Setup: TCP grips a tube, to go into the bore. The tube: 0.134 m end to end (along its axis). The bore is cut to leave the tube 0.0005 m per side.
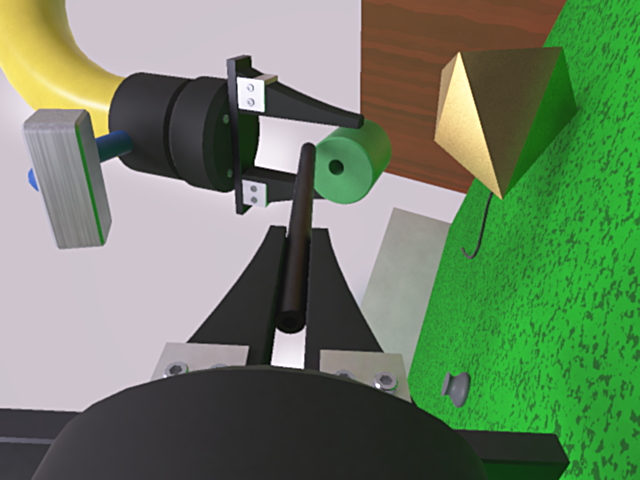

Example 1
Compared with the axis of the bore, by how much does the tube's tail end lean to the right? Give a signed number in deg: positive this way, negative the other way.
+21
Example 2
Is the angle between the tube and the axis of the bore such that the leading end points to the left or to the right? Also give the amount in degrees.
Left, 21°
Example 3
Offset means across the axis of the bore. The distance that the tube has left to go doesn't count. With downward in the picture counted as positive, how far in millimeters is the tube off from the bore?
-11 mm
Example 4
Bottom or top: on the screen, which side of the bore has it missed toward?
top
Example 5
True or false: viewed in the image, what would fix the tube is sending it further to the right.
True
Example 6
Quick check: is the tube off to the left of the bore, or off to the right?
It's off to the left.
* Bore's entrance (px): x=336, y=167
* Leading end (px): x=308, y=149
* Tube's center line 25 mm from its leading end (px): x=306, y=166
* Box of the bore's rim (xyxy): [328, 159, 344, 175]
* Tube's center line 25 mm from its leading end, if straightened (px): x=288, y=165
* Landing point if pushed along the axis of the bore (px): x=315, y=144
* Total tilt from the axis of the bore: 21°
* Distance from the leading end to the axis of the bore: 17 mm
